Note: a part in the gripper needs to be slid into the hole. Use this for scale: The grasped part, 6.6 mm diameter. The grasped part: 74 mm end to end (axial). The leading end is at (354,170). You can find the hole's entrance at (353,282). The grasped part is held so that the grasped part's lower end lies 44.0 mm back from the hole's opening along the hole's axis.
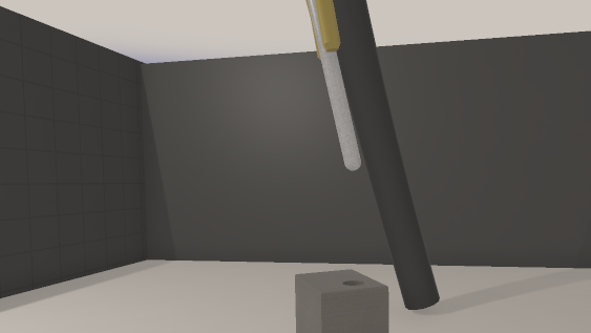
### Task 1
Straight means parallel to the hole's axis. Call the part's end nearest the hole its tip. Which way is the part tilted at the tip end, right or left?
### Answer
Right
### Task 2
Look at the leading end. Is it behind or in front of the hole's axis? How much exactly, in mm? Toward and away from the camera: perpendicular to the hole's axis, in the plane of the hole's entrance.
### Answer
behind, 4.6 mm
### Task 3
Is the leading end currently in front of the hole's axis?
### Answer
no
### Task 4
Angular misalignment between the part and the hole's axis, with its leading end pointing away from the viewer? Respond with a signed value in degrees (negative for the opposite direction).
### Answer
-1.6
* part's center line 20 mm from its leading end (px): (343,120)
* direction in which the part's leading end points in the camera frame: [0.22, 0.98, 0.02]
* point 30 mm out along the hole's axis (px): (352,206)
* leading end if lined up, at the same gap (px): (352,170)
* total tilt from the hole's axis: 12.0°
